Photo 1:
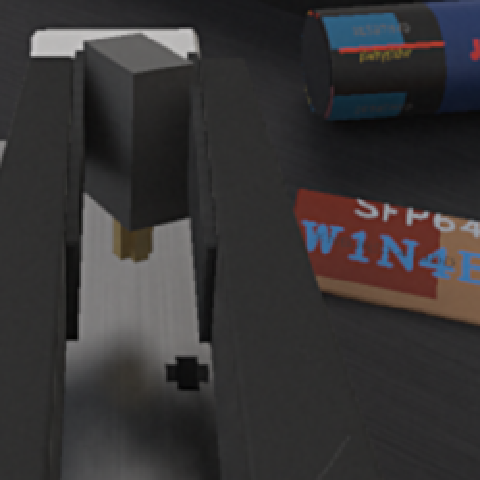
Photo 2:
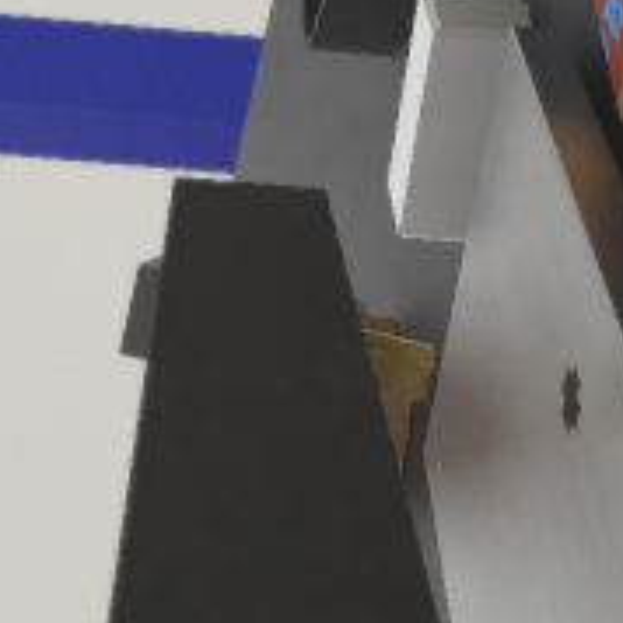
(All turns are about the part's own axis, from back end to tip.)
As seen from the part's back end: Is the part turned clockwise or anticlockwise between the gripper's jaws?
anticlockwise
